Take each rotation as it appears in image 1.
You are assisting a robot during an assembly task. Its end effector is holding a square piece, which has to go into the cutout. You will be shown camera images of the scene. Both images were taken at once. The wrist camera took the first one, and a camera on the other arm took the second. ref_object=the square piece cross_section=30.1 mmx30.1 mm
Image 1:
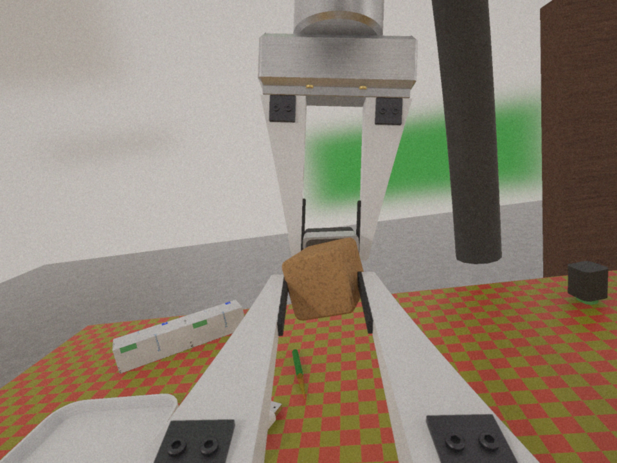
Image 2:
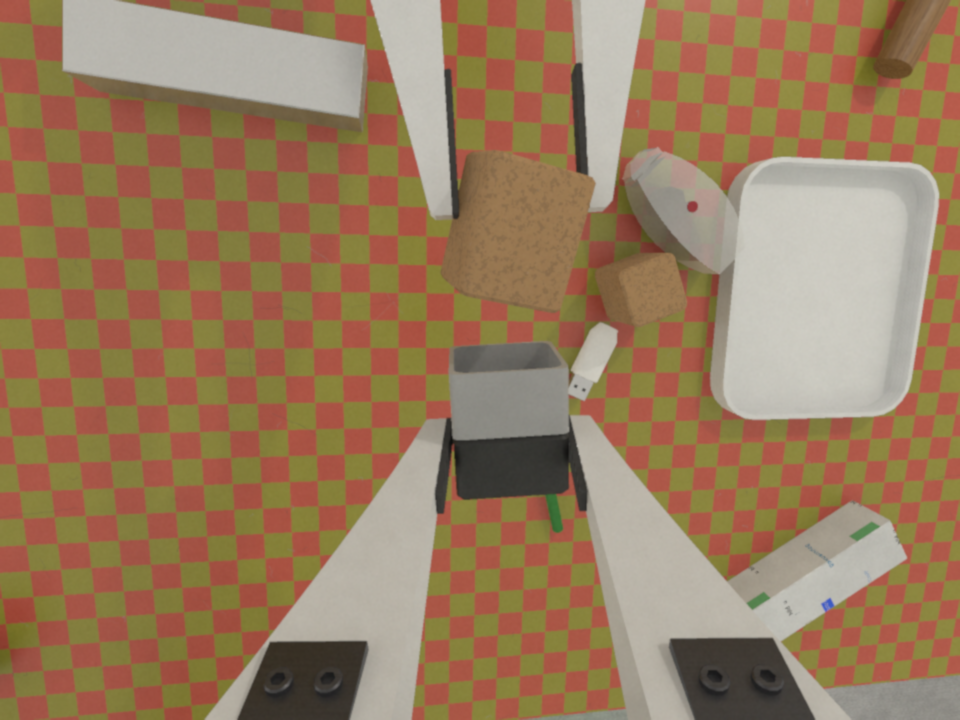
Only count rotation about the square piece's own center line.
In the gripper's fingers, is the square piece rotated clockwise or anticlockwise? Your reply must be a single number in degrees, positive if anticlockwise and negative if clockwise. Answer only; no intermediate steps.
13
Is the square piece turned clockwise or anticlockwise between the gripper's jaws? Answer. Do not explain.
anticlockwise
